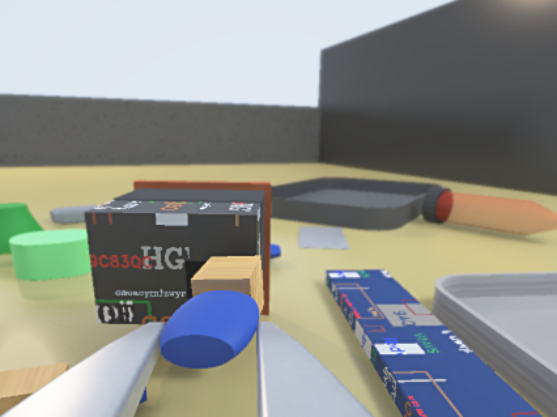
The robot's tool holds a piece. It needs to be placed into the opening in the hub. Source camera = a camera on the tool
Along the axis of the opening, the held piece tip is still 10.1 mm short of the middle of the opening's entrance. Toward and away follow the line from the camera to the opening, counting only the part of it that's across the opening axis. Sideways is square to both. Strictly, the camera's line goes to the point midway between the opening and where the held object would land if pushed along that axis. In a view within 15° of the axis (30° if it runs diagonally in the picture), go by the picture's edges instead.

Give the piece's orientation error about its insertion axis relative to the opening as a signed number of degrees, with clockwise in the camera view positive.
-4°
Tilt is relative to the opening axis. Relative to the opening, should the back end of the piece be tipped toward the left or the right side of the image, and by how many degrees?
Toward the right side, 5 degrees
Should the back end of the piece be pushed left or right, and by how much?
Right, 5°
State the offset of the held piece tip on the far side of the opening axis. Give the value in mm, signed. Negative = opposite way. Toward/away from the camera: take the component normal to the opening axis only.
-8.4
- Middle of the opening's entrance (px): (210, 285)
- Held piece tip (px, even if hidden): (238, 279)
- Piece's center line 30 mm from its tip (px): (210, 328)
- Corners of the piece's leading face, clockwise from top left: (213, 257), (260, 256), (263, 301), (217, 301)
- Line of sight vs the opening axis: 22 degrees
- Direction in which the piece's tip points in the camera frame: [0.12, -0.29, 0.95]
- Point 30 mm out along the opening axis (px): (189, 330)
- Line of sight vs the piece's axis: 22 degrees
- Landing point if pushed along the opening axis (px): (241, 267)
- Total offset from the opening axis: 10.8 mm
